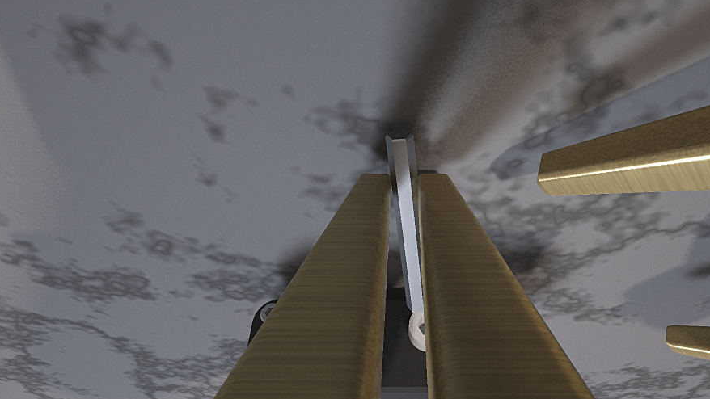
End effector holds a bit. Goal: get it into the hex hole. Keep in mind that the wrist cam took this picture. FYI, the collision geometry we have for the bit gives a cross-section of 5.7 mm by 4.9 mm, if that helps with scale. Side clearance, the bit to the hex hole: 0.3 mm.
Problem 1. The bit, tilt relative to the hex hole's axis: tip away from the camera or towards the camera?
towards
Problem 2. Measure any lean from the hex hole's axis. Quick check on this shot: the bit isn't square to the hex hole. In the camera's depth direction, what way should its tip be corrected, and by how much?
Away from the camera, 16°
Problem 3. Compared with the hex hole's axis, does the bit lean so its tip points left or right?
right
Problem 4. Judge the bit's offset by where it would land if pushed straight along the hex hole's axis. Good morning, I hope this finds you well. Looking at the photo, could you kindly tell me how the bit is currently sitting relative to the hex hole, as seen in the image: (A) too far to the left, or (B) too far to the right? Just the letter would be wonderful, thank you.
A
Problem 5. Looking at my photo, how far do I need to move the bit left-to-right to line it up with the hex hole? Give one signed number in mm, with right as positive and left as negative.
+3 mm
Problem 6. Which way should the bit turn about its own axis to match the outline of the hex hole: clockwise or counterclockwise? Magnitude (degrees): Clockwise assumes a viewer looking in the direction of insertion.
0 deg
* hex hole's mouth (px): [428, 325]
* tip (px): [418, 305]
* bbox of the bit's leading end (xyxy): [407, 298, 428, 313]
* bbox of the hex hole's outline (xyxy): [417, 315, 440, 334]
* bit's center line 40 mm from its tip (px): [403, 172]
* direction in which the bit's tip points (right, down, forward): [0.09, 0.84, 0.54]
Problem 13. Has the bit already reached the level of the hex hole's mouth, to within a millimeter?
no
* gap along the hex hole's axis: 11 mm
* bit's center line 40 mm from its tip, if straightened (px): [422, 212]
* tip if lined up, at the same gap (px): [430, 306]
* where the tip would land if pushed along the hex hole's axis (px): [417, 324]
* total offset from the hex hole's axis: 3 mm
